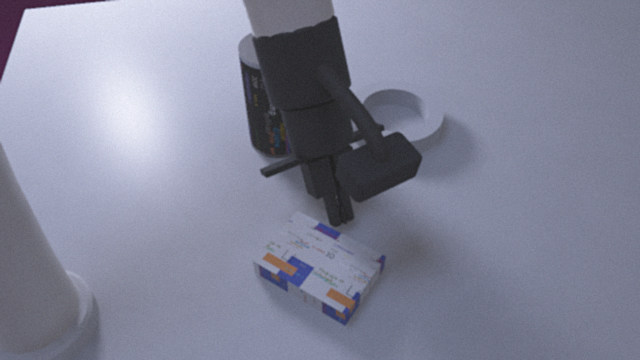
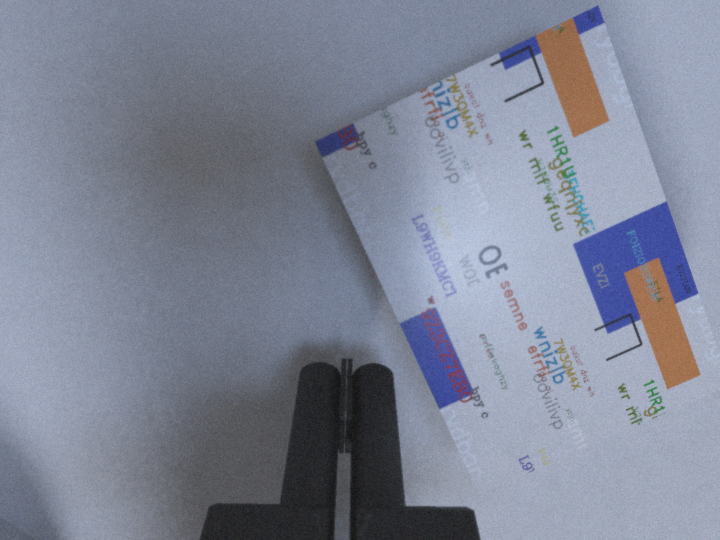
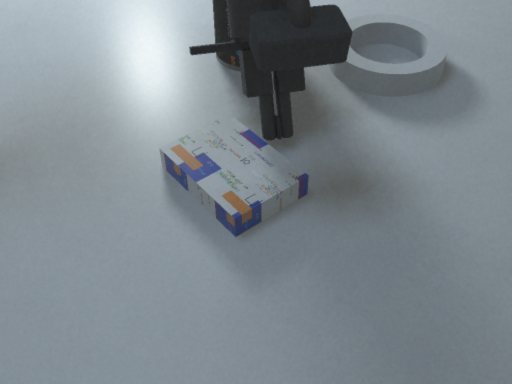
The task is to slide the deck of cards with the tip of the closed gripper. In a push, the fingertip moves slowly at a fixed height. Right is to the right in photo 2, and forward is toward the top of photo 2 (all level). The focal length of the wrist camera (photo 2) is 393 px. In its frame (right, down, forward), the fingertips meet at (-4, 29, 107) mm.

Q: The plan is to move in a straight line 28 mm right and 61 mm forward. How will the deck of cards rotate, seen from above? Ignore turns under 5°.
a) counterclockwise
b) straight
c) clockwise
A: c

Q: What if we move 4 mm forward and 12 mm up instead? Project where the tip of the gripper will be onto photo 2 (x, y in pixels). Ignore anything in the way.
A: (344, 379)
